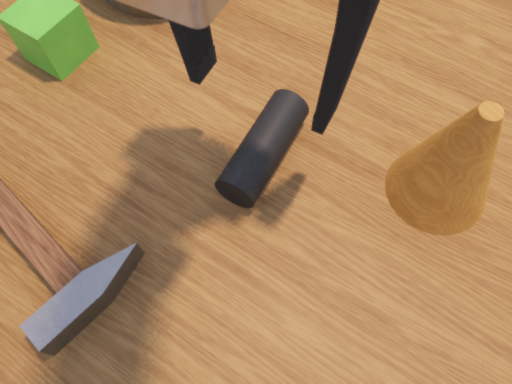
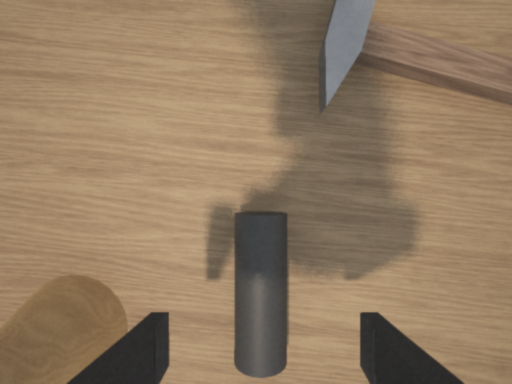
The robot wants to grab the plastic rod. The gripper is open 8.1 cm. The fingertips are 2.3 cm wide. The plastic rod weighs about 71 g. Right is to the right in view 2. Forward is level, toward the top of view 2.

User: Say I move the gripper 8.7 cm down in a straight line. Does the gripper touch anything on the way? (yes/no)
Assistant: yes
